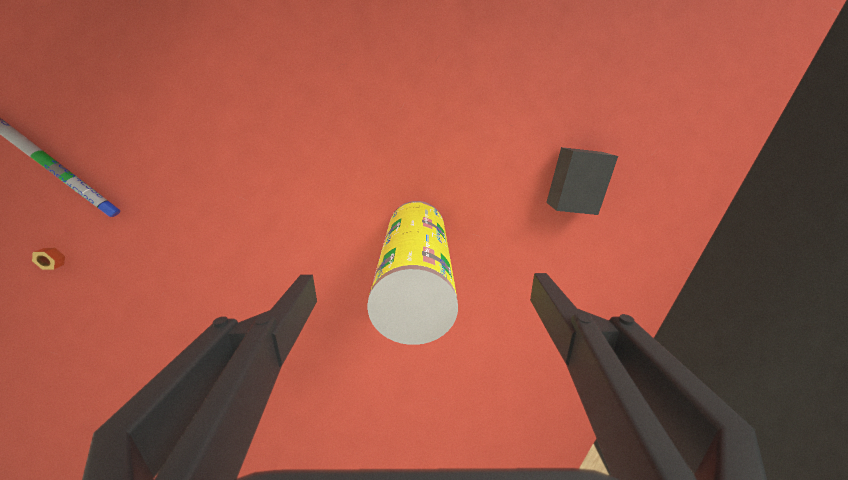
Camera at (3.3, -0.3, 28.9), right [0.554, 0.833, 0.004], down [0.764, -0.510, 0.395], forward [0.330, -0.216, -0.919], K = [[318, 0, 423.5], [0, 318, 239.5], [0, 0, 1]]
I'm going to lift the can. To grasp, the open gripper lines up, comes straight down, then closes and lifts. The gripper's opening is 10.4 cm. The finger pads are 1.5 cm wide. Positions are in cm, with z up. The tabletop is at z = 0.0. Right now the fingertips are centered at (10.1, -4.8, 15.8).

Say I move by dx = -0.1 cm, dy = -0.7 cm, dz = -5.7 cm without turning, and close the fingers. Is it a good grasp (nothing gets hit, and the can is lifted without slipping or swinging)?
No

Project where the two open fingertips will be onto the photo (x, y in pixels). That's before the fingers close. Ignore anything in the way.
(333, 245) and (493, 244)

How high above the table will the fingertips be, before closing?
10.0 cm

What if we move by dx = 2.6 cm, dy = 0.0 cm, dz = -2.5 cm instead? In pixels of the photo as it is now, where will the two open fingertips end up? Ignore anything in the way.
(358, 297) and (538, 296)

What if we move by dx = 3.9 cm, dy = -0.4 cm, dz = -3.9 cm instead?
(370, 302) and (534, 301)
